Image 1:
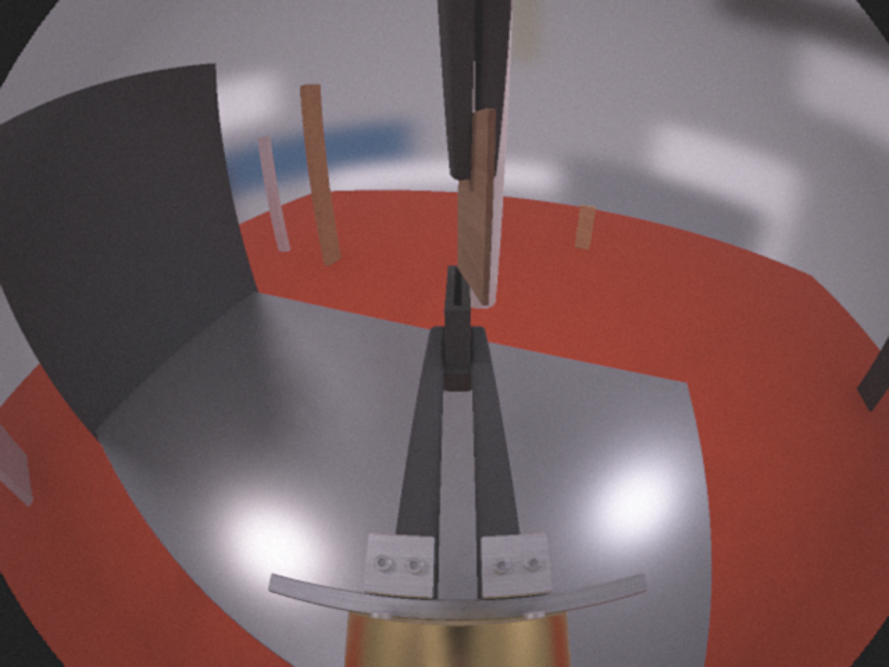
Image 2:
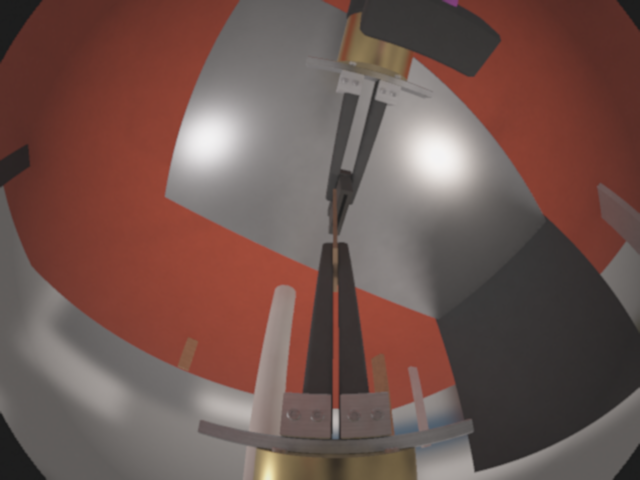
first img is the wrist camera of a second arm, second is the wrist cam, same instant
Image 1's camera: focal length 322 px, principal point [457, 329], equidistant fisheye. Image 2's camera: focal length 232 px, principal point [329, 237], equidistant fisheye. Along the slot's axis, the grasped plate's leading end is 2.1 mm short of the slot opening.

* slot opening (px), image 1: [457, 284]
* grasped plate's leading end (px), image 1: [471, 284]
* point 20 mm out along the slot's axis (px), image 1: [458, 238]
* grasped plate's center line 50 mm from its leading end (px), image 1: [473, 157]
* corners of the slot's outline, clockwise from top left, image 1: [454, 267], [461, 267], [461, 305], [453, 305]
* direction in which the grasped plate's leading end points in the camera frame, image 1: [0.00, 0.84, 0.55]
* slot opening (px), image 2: [340, 214]
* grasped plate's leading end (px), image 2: [334, 209]
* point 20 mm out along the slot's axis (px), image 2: [340, 229]
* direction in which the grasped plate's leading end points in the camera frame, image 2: [0.01, -0.63, 0.78]
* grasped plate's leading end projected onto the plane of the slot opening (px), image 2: [334, 208]
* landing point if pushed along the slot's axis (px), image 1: [471, 289]
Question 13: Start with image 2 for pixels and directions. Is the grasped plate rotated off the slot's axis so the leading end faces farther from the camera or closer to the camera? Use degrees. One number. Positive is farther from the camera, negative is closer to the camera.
0.0
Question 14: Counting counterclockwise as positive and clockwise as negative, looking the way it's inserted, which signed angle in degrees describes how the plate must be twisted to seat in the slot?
-13.9°
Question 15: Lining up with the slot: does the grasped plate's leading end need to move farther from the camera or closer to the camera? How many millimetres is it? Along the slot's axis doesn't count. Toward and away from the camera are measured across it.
farther, 6 mm
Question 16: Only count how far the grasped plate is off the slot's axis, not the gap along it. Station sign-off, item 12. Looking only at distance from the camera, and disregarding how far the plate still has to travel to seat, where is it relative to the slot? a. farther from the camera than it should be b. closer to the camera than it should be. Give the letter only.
b
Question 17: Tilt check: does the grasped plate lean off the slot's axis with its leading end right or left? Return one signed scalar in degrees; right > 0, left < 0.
0.0
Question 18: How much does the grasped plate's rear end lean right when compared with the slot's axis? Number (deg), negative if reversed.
0.0
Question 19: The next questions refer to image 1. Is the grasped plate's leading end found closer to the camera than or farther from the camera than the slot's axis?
closer
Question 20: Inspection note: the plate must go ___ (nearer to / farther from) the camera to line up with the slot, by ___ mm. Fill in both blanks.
Farther from, 4 mm
